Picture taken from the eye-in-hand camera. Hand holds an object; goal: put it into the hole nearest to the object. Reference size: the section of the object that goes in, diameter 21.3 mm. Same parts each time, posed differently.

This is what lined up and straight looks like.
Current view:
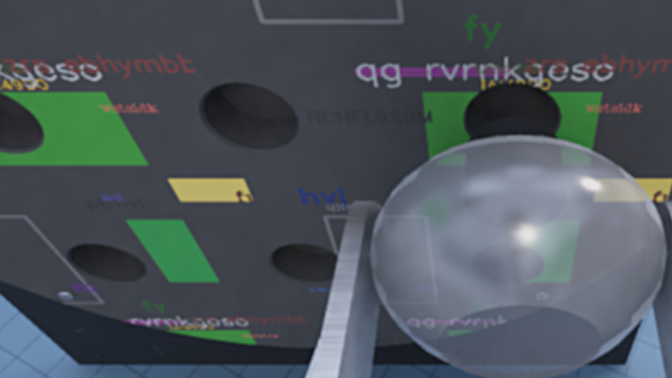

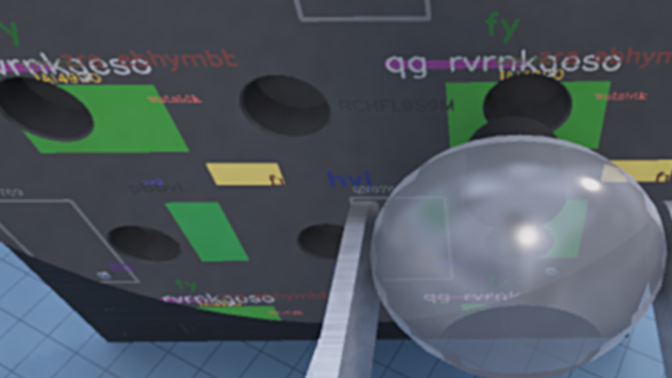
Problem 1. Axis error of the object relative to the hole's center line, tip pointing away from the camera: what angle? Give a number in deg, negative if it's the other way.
1
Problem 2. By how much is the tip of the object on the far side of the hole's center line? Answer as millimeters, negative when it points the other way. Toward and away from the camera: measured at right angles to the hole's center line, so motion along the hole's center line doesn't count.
-7.5
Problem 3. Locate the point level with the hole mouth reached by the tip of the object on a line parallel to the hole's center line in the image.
[510, 86]
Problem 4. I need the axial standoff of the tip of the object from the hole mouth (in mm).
20.9 mm

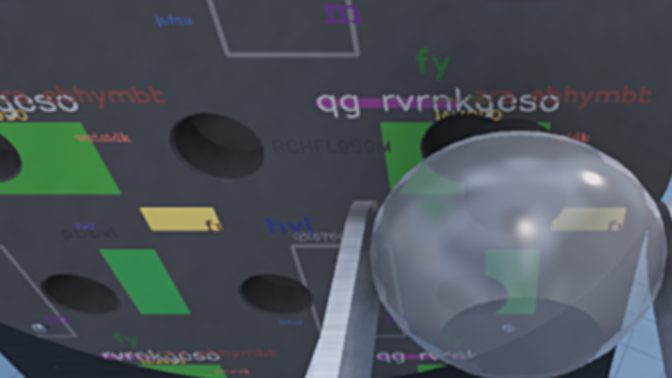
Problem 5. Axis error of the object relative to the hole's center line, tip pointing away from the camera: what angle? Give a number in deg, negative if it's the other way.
-2
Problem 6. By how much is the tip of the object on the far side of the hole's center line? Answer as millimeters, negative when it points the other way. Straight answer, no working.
-8.5
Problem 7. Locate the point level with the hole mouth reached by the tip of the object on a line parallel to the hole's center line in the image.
[511, 123]
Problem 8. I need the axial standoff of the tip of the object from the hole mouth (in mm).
10.5 mm

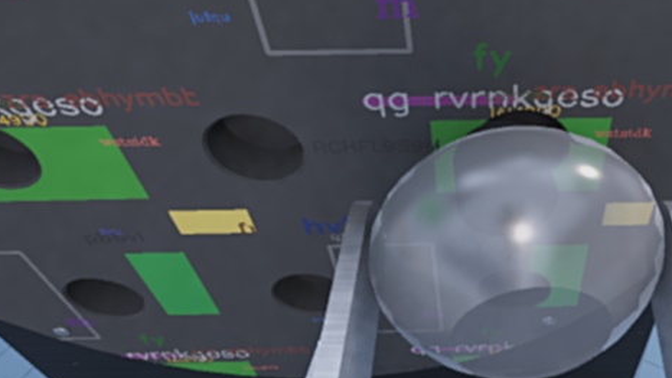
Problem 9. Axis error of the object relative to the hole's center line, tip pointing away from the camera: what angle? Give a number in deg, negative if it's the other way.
4
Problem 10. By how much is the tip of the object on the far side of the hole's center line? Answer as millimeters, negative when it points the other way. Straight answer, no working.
-1.4
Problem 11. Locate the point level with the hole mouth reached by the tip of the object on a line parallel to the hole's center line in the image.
[499, 144]
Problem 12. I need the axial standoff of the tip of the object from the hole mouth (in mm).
3.9 mm

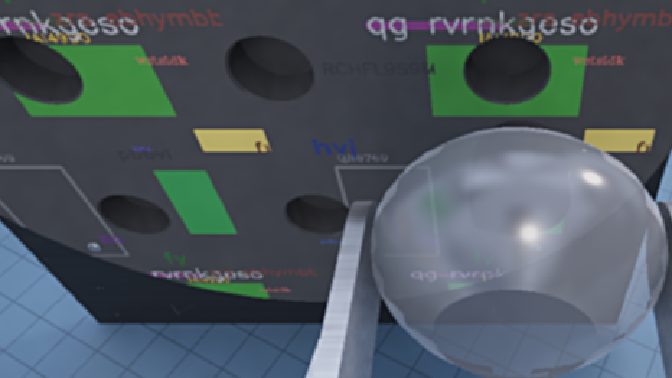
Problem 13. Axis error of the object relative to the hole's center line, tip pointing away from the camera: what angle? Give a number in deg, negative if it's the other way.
5
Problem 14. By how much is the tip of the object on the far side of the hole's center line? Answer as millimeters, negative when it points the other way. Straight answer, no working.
-0.5
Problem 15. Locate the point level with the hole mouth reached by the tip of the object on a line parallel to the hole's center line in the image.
[516, 70]
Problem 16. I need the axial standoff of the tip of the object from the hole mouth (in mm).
30.2 mm

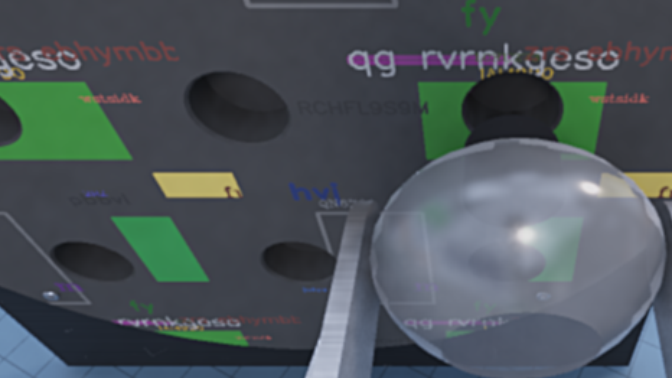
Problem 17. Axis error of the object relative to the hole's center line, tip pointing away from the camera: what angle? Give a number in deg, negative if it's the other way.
-3
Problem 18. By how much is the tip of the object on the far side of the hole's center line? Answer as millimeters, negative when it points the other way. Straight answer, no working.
5.1
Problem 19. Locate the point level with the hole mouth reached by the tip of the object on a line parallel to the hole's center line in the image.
[510, 127]
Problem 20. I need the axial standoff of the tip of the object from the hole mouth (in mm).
6.0 mm
